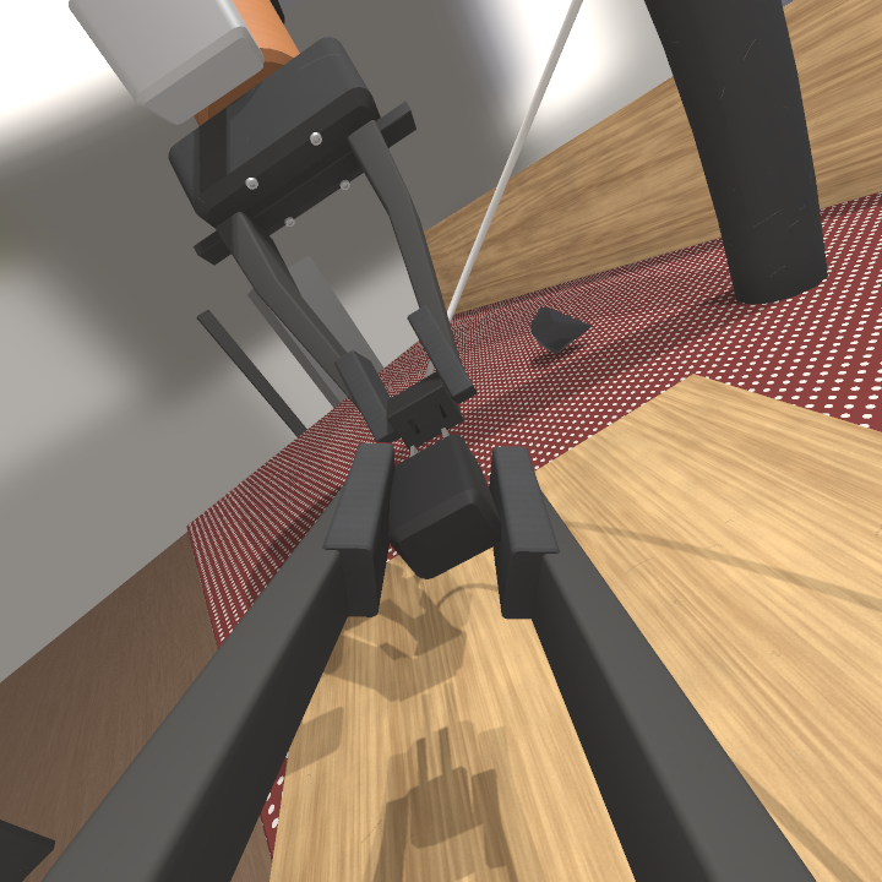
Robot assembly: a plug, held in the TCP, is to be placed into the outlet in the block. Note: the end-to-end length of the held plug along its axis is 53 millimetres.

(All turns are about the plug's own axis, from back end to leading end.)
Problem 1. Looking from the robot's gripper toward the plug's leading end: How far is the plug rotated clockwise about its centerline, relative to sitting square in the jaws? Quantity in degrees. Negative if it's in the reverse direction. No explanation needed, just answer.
-31
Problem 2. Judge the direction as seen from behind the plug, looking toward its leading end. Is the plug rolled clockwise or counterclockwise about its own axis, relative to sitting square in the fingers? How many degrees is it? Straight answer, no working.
counterclockwise, 31°
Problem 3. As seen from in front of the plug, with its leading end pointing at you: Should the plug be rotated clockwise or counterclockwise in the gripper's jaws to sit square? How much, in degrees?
counterclockwise, 31°
